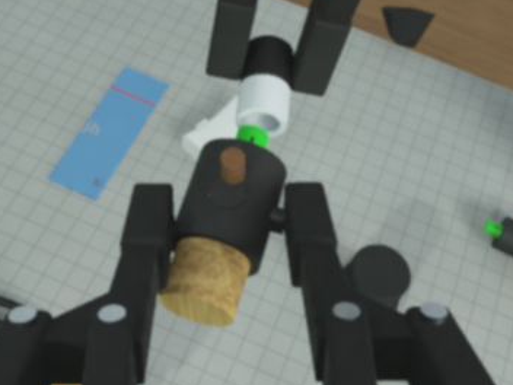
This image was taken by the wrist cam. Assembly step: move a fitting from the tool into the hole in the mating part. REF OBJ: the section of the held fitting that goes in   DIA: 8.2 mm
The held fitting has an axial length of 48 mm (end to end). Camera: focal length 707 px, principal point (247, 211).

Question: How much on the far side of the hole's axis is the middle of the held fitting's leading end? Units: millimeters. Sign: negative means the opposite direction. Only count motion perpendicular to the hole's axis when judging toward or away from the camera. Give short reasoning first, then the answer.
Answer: Tip at (253, 133), hole at (261, 123)
Gap along the axis ≈ 3.2 mm
Pushed straight in, it lands at (254, 123)
Its miss has a component of 0.3 px farther from the camera
Scale that way ≈ 2.21 px/mm
Offset = 0.3 / 2.21 = 0.1 mm
Final answer: 0.1
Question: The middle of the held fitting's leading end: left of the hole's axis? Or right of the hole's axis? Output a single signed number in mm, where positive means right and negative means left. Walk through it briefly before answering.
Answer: Tip at (253, 133), hole at (261, 123)
Gap along the axis ≈ 3.2 mm
Pushed straight in, it lands at (254, 123)
Its miss has a component of 6.2 px left
Scale that way ≈ 3.96 px/mm
Offset = 6.2 / 3.96 = 1.6 mm
Final answer: -1.6
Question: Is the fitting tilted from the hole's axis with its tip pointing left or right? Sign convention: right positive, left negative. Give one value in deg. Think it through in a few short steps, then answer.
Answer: Tip at (253, 133)
30 mm back along its center line: (219, 238)
If it were straight, that would be at (240, 242)
The difference has a component of 21.8 px left
At about 4.31 px/mm, that's 21.8 / 4.31 = 5.1 mm
Its back end leans asin(5.1 / 30) = 10° that way, so its tip points right
Final answer: 10
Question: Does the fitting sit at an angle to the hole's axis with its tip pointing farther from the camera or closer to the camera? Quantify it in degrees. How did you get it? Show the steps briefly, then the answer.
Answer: Tip at (253, 133)
30 mm back along its center line: (219, 238)
If it were straight, that would be at (240, 242)
The difference has a component of 0.0 px closer to the camera
At about 1.75 px/mm, that's 0.0 / 1.75 = 0.0 mm
Its back end leans asin(0.0 / 30) = 0° that way
Final answer: 0 degrees
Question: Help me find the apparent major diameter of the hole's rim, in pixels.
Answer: 37 px
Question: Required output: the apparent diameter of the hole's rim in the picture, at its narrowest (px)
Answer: 20 px
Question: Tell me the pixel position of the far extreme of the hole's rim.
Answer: (259, 133)
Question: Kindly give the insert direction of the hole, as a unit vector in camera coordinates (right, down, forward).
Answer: [0.10, -0.89, 0.45]
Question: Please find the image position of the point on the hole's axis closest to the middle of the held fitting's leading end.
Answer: (259, 134)
